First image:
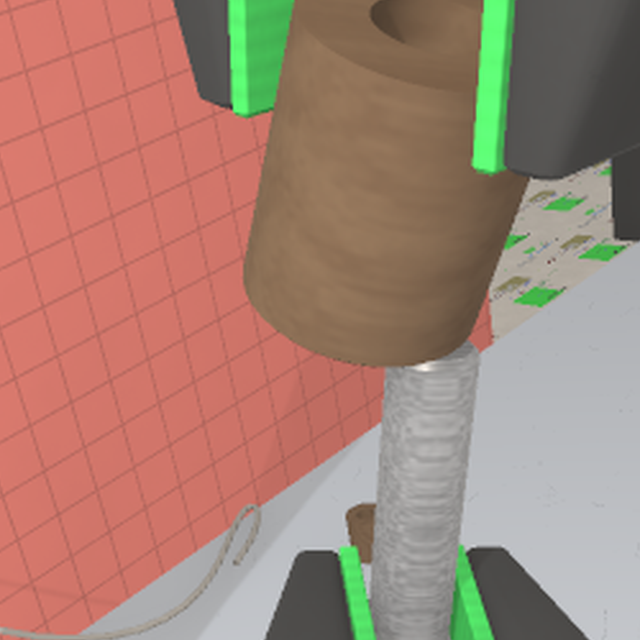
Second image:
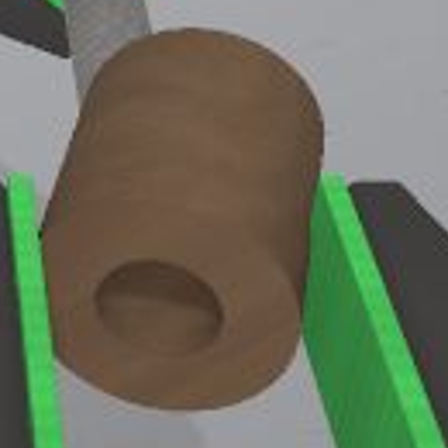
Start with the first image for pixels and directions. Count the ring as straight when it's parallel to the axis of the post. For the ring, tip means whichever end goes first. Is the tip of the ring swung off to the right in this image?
No.
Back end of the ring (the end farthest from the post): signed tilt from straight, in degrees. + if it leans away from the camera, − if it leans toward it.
-14°
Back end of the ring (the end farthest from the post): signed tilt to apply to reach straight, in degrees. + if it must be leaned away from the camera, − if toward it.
14°
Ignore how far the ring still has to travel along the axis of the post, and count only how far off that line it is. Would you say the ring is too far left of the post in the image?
Yes
